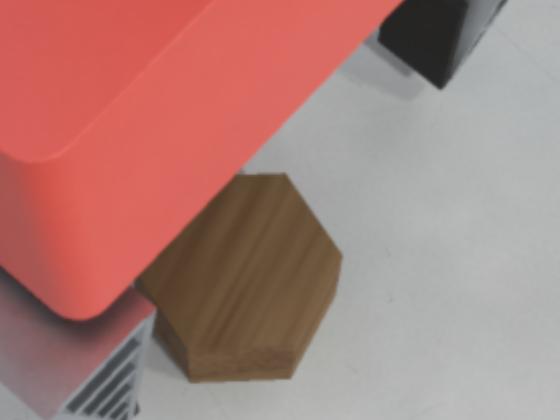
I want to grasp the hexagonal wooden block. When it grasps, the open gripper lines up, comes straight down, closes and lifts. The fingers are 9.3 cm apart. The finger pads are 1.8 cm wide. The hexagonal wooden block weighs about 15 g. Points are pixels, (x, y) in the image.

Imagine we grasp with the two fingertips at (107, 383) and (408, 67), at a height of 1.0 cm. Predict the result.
It's held firmly, and lifts cleanly.
